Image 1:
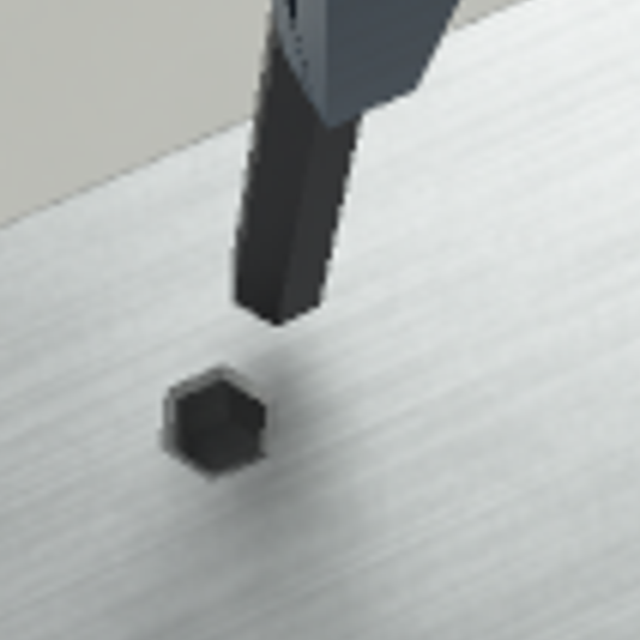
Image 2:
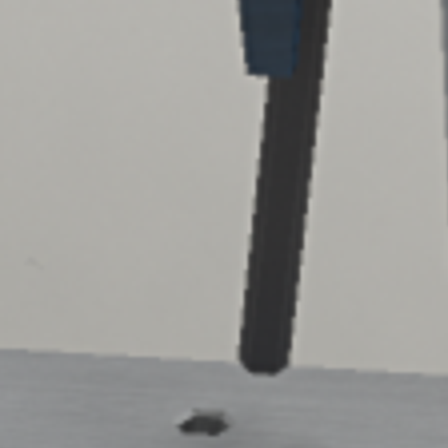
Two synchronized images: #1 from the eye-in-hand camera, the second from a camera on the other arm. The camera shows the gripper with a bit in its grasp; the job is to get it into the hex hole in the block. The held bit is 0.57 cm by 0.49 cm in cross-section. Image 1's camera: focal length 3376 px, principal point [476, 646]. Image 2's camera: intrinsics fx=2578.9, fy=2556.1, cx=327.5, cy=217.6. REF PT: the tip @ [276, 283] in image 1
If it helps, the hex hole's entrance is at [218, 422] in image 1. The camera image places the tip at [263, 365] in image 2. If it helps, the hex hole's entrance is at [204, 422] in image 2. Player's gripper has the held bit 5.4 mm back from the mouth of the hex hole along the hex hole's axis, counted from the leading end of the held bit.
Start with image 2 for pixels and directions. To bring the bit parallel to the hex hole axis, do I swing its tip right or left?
right
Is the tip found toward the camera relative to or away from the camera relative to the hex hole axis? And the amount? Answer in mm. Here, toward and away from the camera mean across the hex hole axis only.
away, 3.1 mm
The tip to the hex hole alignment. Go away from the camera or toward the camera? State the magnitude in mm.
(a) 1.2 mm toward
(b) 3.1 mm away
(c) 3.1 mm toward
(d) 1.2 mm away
c
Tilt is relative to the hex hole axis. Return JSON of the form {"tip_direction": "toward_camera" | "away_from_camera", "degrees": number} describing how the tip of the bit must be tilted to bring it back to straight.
{"tip_direction": "toward_camera", "degrees": 5}
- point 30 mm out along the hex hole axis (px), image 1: [178, 184]
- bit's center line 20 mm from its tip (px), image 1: [306, 121]
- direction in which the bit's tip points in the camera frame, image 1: [-0.13, 0.31, 0.94]
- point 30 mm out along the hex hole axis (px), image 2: [203, 162]
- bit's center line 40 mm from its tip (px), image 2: [301, 24]
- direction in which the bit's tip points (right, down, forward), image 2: [-0.11, 0.90, 0.42]
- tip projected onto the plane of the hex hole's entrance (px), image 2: [262, 410]
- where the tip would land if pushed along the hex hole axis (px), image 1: [280, 323]
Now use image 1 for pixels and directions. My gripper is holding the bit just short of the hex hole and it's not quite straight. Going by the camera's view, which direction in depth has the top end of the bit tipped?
Toward the camera
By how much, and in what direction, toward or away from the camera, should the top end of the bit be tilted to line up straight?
2° away from the camera
